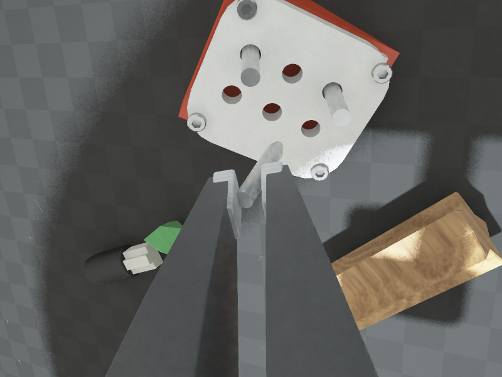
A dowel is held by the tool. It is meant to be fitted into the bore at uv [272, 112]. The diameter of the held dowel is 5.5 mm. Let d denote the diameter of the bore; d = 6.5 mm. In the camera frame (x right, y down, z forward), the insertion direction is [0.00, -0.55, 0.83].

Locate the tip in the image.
(278, 145)
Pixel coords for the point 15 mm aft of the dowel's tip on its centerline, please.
(261, 171)
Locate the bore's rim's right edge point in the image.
(281, 111)
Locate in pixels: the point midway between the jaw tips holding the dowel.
(251, 182)
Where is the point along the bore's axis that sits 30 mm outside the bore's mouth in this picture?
(275, 157)
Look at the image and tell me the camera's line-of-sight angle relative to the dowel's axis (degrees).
37
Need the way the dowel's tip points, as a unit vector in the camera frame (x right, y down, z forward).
[0.37, -0.58, 0.73]
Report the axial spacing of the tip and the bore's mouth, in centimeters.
1.20
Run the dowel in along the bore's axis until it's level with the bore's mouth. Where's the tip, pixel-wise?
(276, 128)
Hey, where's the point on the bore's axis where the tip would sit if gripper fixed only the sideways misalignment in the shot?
(273, 128)
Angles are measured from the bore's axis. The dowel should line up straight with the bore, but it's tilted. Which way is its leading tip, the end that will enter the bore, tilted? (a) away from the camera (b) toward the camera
b
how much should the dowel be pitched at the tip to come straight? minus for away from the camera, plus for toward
-2°
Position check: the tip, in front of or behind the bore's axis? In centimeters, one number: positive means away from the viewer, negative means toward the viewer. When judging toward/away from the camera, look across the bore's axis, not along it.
0.62
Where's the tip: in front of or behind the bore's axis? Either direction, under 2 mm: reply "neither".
behind
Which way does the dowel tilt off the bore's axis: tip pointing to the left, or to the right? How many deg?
22° right
